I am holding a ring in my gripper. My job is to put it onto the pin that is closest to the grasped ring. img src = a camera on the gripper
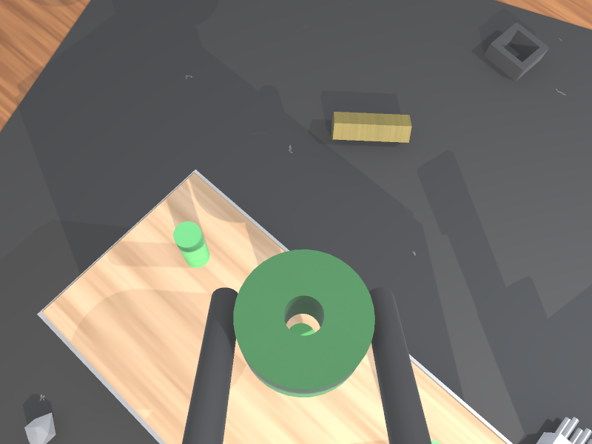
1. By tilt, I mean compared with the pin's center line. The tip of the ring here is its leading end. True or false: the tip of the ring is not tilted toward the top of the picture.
True

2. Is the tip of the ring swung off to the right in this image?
Yes.

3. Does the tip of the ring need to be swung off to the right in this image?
No.

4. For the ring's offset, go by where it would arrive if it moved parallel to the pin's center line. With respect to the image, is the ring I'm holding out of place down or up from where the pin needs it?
up
